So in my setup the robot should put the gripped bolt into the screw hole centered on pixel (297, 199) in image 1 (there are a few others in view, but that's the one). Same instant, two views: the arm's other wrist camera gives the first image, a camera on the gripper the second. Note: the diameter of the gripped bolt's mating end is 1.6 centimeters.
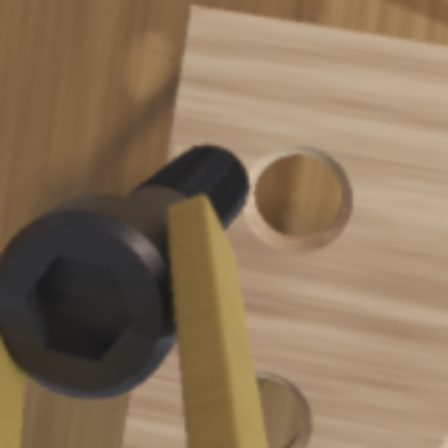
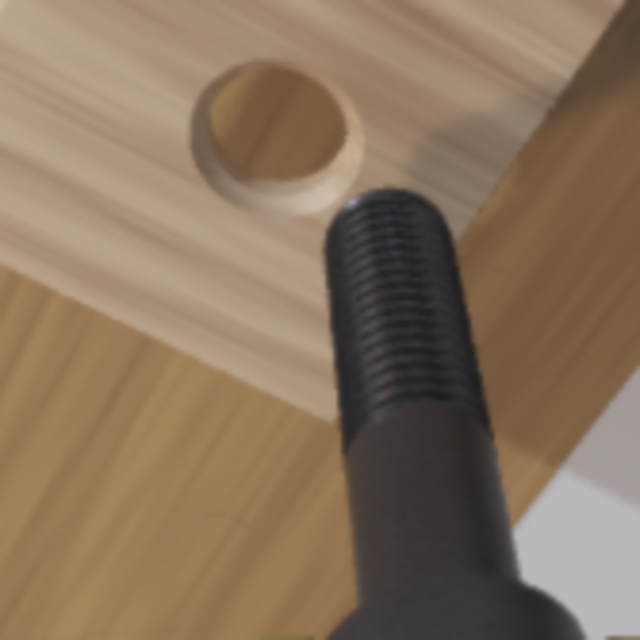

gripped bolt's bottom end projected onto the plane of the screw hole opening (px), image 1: [213, 178]
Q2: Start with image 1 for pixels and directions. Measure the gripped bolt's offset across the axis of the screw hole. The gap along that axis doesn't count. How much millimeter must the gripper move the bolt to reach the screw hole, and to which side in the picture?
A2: 16.3 mm to the right
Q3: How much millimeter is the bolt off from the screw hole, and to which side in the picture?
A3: 16.3 mm to the left
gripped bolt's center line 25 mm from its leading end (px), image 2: [405, 359]
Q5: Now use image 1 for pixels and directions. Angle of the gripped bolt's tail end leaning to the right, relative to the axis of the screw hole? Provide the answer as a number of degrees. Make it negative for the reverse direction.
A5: -6
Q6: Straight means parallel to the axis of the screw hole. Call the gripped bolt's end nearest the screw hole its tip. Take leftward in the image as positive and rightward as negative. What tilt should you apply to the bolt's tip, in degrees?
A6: 6°
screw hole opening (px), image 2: [276, 140]
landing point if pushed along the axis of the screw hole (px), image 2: [389, 212]
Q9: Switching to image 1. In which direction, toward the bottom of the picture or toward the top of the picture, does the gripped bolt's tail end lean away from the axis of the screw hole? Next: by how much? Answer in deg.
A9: down, 1 degree
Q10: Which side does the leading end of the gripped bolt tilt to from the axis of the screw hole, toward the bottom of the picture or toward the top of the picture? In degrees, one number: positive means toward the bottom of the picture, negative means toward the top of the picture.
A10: -1
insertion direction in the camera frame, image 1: [0.17, -0.13, 0.98]
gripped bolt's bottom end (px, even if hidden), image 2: [387, 242]
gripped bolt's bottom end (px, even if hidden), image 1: [210, 184]
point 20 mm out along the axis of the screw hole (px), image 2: [261, 222]
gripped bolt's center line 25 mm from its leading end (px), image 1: [182, 210]
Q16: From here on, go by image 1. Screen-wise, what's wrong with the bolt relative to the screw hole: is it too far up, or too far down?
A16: It's too far up on the screen.
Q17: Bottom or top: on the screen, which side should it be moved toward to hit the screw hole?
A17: bottom
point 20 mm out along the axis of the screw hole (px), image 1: [295, 219]
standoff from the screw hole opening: 7.3 mm
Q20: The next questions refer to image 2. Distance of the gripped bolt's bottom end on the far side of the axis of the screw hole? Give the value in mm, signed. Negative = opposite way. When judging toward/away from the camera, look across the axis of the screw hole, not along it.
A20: 7.7
